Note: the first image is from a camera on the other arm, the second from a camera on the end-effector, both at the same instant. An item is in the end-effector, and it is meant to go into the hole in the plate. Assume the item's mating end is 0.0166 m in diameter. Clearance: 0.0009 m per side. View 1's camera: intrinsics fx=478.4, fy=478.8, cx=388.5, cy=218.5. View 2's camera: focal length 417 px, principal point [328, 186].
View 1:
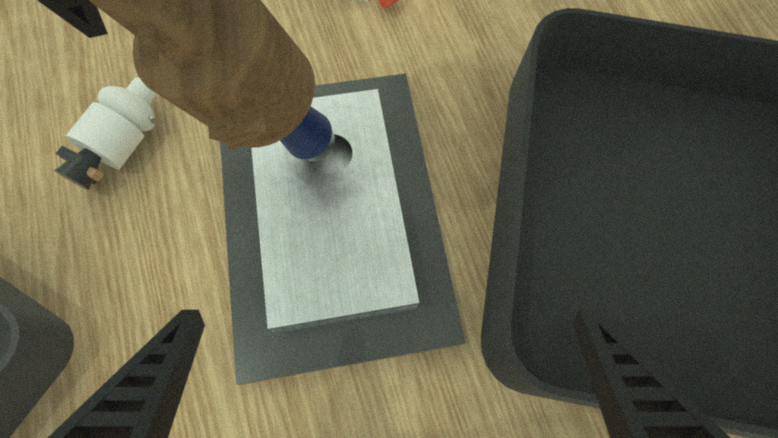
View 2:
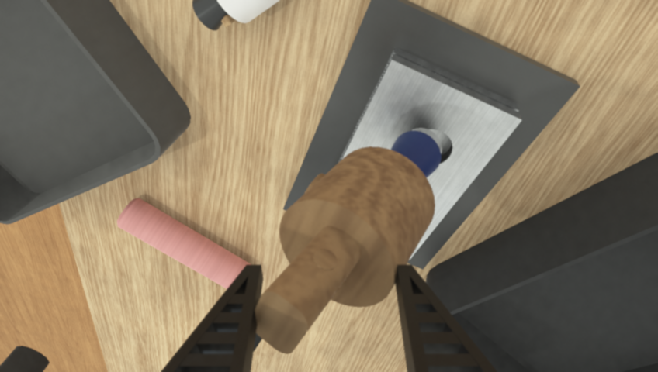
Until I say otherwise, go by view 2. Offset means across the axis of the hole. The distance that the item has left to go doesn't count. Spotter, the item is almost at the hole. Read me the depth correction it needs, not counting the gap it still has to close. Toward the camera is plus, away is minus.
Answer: -4.6 mm

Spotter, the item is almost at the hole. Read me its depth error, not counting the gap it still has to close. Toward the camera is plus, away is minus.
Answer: +4.6 mm

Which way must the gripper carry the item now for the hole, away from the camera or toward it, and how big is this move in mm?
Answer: Away from the camera, 4.6 mm.

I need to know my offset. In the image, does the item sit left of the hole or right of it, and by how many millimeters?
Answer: Left of it, 3.2 mm

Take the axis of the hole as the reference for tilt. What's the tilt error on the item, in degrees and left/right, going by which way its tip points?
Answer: 17° right

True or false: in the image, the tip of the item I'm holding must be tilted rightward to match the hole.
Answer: False

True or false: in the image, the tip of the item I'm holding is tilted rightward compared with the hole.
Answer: True

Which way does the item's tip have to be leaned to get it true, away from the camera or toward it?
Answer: Toward
